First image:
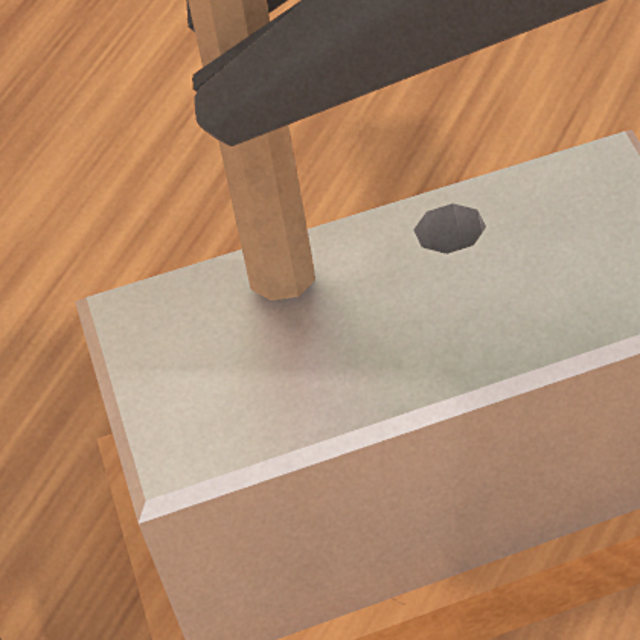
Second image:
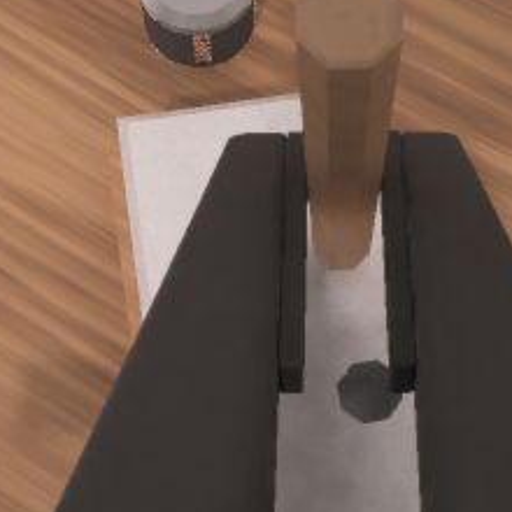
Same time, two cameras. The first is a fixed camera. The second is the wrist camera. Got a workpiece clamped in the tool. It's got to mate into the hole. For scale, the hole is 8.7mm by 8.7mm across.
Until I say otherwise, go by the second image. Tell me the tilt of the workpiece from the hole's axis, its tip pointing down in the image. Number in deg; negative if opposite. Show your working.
Tip at (341, 242)
50 mm back along its center line: (344, 147)
If it were straight, that would be at (375, 119)
The difference has a component of 27.7 px down in the image
At about 9.02 px/mm, that's 27.7 / 9.02 = 3.1 mm
Its upper end leans asin(3.1 / 50) = 4° that way, so its tip points up in the image
=> -4
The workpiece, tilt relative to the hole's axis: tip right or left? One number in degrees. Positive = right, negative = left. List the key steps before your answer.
Tip at (341, 242)
50 mm back along its center line: (344, 147)
If it were straight, that would be at (375, 119)
The difference has a component of 31.0 px left
At about 9.64 px/mm, that's 31.0 / 9.64 = 3.2 mm
Its upper end leans asin(3.2 / 50) = 4° that way, so its tip points right
=> 4
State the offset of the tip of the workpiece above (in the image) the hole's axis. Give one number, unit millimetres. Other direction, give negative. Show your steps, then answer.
Tip at (341, 242), hole at (369, 391)
Gap along the axis ≈ 0.5 mm
Pushed straight in, it lands at (341, 243)
Its miss has a component of 148.0 px up in the image
Scale that way ≈ 6.84 px/mm
Offset = 148.0 / 6.84 = 21.6 mm
=> 21.6
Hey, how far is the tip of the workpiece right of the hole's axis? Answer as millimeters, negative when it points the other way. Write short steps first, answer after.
Tip at (341, 242), hole at (369, 391)
Gap along the axis ≈ 0.5 mm
Pushed straight in, it lands at (341, 243)
Its miss has a component of 26.8 px left
Scale that way ≈ 7.1 px/mm
Offset = 26.8 / 7.1 = 3.8 mm
=> -3.8
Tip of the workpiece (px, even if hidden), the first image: (282, 277)
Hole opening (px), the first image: (449, 228)
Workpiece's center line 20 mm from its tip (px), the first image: (260, 165)
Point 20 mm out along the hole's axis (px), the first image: (426, 110)
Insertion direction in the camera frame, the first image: [0.03, 0.70, 0.72]
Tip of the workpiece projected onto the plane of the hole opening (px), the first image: (283, 280)
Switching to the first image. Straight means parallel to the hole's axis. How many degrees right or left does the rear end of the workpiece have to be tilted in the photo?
3° left.
